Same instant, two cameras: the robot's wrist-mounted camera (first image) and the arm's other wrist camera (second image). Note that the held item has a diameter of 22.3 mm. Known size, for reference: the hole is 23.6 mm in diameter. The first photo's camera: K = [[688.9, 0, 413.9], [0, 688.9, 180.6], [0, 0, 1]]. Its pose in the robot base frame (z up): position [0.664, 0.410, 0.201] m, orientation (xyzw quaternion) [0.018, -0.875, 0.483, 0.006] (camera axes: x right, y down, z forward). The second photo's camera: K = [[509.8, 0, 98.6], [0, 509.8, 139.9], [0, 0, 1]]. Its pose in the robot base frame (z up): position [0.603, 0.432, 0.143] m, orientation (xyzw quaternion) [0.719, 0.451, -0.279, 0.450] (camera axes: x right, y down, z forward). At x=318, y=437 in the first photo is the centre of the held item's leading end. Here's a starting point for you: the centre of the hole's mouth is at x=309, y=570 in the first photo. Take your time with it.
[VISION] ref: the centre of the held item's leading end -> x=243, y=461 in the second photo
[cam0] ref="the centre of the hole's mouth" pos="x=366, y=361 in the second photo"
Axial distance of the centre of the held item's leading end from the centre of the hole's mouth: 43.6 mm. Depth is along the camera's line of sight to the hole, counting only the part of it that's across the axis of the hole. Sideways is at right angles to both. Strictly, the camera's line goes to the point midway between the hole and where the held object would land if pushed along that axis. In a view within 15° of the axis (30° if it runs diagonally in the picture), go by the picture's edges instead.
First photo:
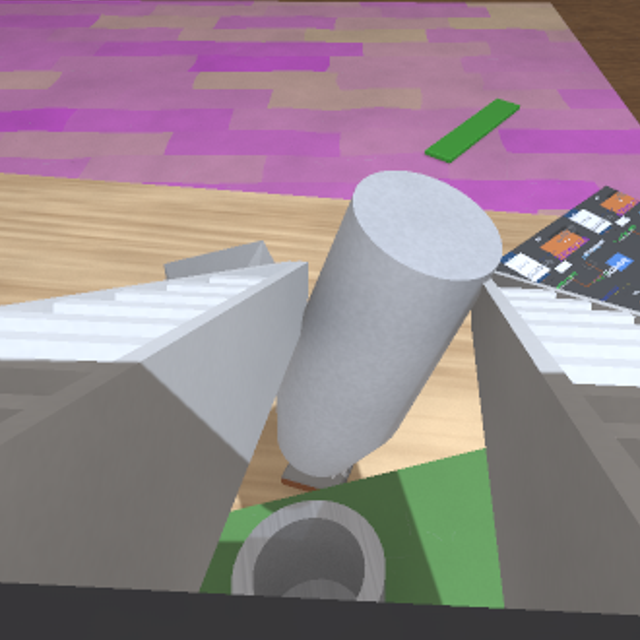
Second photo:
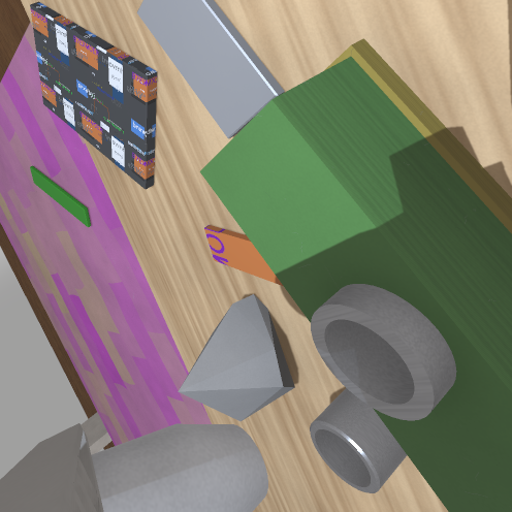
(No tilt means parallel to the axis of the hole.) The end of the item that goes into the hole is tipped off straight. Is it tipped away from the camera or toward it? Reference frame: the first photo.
away
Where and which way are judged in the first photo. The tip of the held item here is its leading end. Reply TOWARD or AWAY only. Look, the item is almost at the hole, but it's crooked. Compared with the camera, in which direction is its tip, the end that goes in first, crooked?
AWAY
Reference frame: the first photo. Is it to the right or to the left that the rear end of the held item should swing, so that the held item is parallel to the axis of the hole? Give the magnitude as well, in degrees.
19 deg left
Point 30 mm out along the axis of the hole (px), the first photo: x=300, y=484
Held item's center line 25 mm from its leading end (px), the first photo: x=364, y=348
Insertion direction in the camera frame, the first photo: [-0.03, 0.85, 0.53]
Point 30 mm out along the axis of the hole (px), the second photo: x=291, y=437
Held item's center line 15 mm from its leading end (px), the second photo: x=187, y=486
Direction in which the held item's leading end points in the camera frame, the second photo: [0.90, -0.06, 0.44]
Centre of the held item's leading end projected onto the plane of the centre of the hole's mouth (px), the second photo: x=359, y=347
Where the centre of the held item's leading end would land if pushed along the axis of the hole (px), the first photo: x=327, y=570
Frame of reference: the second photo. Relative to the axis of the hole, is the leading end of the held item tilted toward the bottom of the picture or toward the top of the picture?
Down
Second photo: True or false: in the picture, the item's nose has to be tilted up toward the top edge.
True
